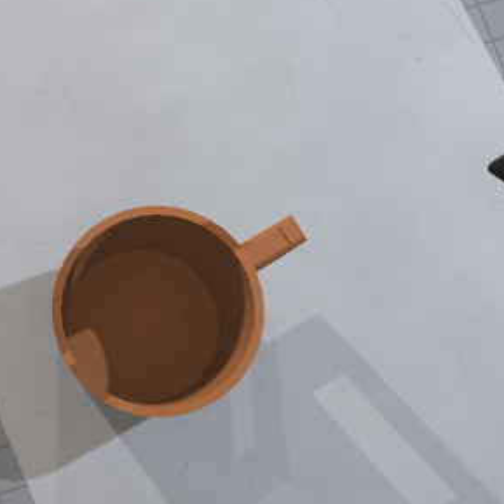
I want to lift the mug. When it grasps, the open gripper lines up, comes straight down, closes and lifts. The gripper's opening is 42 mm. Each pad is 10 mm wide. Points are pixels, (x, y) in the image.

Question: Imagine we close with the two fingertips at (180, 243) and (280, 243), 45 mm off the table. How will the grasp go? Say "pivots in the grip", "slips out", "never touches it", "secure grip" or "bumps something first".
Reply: bumps something first
